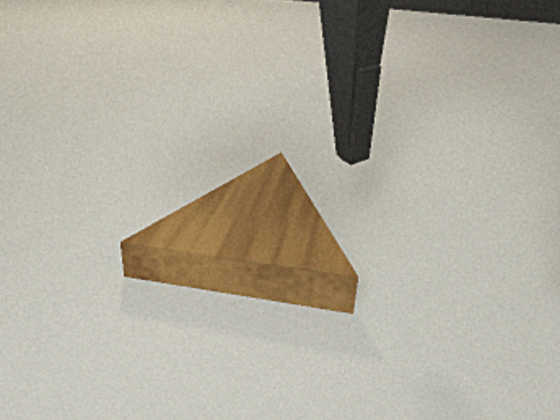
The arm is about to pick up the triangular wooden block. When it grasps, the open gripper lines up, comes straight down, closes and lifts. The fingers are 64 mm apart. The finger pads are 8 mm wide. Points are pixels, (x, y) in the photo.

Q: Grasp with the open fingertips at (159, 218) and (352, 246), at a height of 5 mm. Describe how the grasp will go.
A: It's held firmly, and lifts cleanly.
